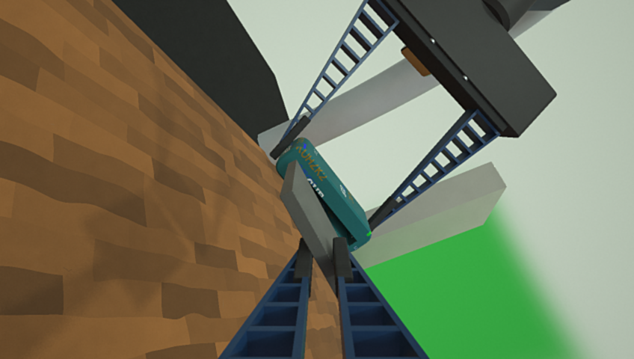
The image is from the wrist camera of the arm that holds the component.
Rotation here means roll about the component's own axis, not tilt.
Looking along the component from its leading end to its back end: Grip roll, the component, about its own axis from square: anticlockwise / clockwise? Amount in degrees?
27 degrees clockwise
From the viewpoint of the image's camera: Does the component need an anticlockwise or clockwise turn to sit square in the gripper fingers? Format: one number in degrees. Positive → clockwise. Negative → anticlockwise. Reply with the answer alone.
+27
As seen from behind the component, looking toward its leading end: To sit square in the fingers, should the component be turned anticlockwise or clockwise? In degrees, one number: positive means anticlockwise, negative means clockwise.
-27
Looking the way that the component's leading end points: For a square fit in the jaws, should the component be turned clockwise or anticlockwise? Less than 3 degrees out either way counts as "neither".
clockwise
